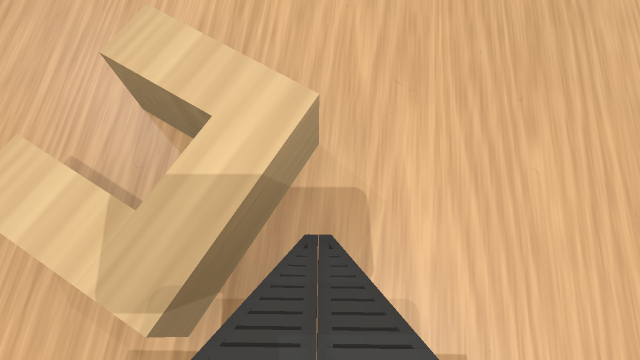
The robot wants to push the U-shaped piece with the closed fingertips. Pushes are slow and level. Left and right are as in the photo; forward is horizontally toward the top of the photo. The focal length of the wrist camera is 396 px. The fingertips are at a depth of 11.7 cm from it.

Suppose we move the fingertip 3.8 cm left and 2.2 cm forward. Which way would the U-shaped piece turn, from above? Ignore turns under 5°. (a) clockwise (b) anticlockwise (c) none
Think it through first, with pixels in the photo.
The push goes from (317, 257) to (197, 186).
In the photo, it goes mostly left.
The center of mass is at (178, 173). Projected to the push's height, it's at (182, 178).
The push's line passes through the center of mass.
Pushing left, through the center of mass, slides it with almost no turn.
Answer: c
